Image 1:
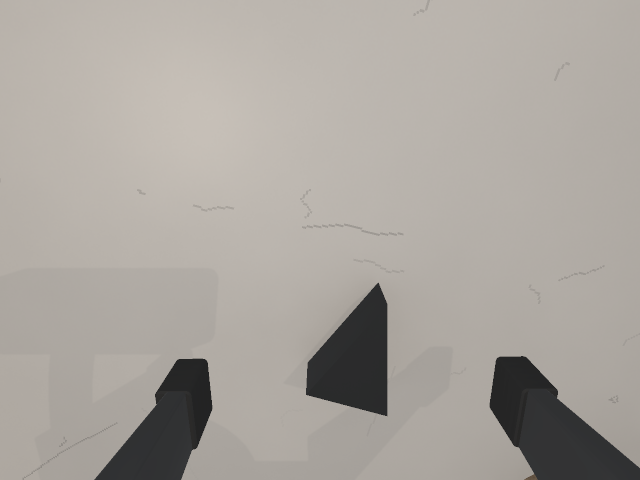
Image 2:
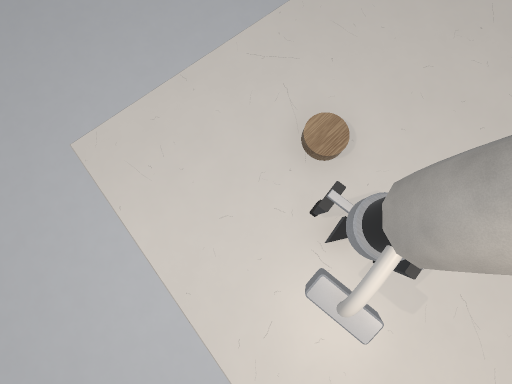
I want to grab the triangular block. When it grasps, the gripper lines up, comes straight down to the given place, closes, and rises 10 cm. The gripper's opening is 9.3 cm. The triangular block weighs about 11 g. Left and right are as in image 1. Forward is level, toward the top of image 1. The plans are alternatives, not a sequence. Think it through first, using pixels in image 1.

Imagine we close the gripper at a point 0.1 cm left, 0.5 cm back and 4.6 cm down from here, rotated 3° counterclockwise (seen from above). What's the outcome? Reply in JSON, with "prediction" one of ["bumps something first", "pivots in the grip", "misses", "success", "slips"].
Open fingertips: [238, 331] and [441, 322]
Their height above the table: -2.0 cm
Way in: a finger hits the table at [459, 326].
Answer: {"prediction": "bumps something first"}

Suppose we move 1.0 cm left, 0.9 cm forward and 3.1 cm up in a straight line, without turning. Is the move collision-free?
Path of the gripper's tip: [351, 383] to [319, 436]
Height above the table: 2.6 cm to 5.8 cm
Nothing is in the way.
Answer: Yes.
